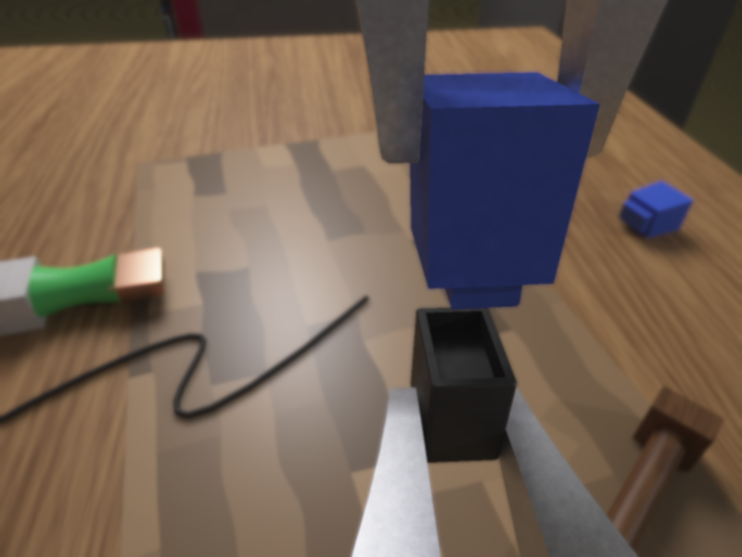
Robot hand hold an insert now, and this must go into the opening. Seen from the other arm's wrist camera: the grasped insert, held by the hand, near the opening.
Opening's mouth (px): (462, 342)
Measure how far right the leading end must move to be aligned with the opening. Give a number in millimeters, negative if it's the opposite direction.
0.0
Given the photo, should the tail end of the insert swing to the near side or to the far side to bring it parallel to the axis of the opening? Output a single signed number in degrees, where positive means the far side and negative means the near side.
-4
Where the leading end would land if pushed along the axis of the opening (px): (462, 342)
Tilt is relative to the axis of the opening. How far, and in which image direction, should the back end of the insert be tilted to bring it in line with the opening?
3° to the right
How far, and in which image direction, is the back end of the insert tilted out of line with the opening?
3° to the left
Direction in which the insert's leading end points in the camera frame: [0.01, 0.86, 0.51]
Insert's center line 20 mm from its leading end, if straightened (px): (486, 186)
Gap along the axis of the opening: 16.1 mm
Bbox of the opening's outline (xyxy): [425, 310, 506, 379]
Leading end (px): (472, 280)
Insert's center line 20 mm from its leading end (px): (482, 182)
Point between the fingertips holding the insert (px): (486, 156)
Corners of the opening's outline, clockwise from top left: (425, 312), (481, 310), (506, 377), (440, 379)
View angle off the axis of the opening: 49 degrees
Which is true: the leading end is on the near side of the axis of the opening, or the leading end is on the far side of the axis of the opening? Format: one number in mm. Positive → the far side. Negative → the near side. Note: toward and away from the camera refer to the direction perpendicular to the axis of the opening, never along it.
-0.1
